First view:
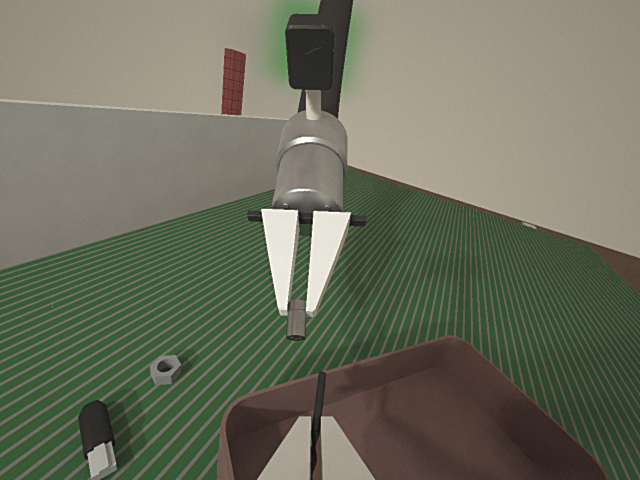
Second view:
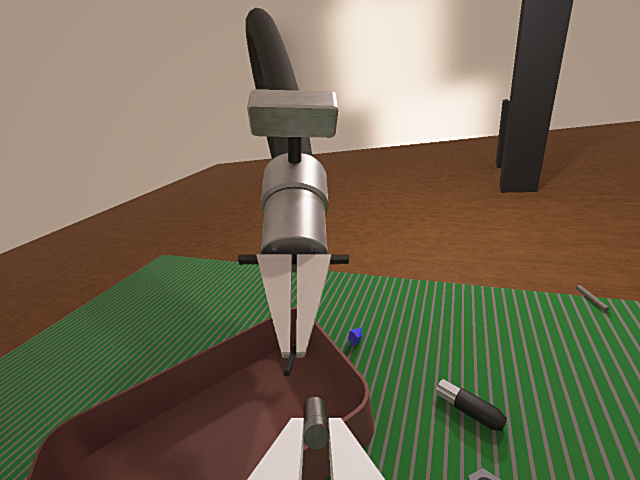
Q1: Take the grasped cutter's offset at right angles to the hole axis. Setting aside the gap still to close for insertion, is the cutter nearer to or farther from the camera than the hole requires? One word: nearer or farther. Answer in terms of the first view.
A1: nearer
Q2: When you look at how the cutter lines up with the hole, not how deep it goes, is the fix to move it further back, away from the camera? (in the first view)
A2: Yes
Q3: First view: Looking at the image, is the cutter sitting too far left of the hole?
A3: No
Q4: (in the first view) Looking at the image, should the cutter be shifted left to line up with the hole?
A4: Yes
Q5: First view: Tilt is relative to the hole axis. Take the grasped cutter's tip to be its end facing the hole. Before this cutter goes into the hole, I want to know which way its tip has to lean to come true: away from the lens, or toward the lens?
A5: Toward the lens
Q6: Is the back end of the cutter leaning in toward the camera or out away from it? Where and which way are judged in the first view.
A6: toward
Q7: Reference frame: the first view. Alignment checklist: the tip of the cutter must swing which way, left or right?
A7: left
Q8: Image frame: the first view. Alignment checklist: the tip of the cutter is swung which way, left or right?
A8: right
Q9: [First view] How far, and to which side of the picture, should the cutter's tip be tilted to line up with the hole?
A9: 8° to the left
